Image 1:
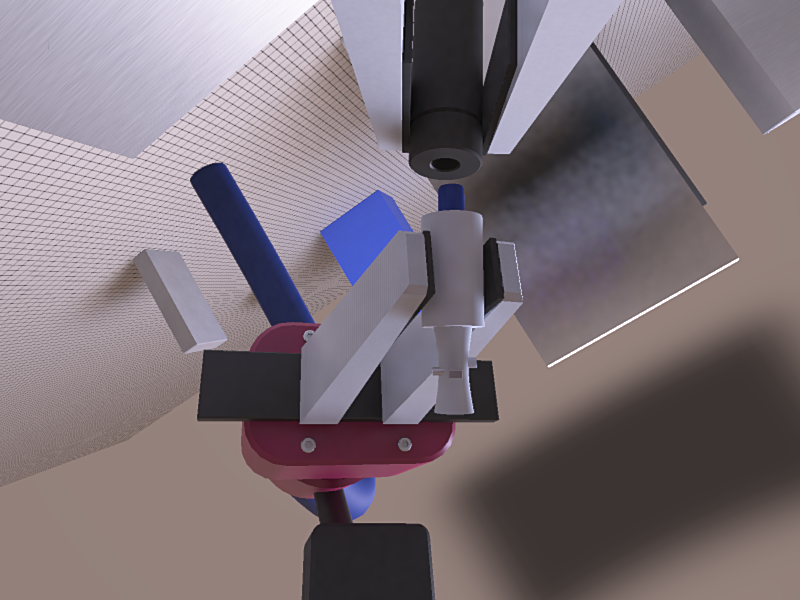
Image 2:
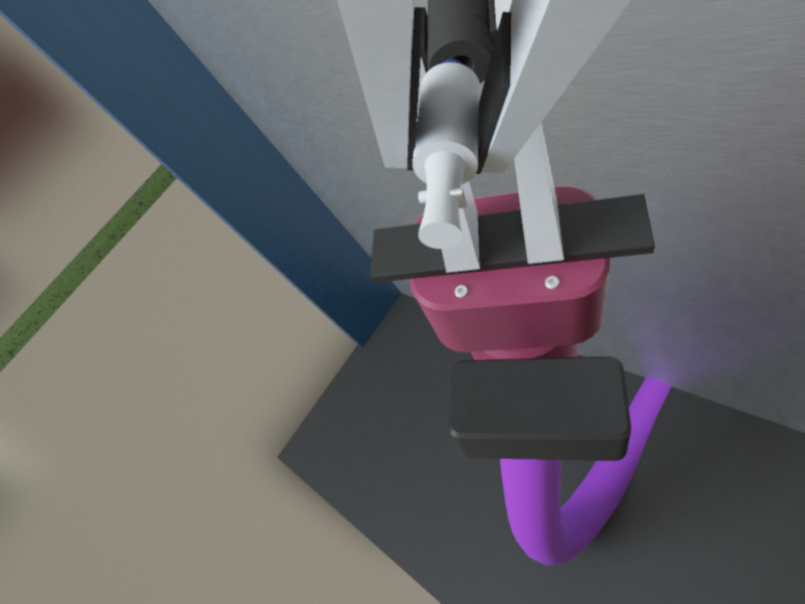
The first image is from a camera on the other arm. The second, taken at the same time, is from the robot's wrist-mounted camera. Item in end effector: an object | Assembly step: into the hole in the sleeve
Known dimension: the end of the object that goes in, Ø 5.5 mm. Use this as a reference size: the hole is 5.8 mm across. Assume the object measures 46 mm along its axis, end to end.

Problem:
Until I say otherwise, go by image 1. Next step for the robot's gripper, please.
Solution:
Swing the object's tail end 7 degrees nearer to the camera, pivoting on its tip. Move the object 1.3 mm to the left and 3.2 mm nearer to the camera. Then slide it straight in.
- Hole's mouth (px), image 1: (445, 165)
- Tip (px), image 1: (450, 187)
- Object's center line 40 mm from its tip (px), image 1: (453, 379)
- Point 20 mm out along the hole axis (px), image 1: (443, 258)
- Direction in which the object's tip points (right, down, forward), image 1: [0.00, -1.00, 0.10]
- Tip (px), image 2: (451, 68)
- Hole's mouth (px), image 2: (460, 66)
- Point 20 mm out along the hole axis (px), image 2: (462, 135)
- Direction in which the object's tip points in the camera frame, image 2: [0.09, -0.87, 0.49]
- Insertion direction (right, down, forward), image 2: [0.02, -0.91, 0.40]
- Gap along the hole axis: 3.4 mm
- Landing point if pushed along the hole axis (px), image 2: (451, 57)
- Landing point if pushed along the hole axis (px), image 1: (451, 172)

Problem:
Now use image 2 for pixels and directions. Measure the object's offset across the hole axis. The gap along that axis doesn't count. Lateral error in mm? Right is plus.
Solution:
-2.0 mm

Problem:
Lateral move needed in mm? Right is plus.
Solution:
2.0 mm
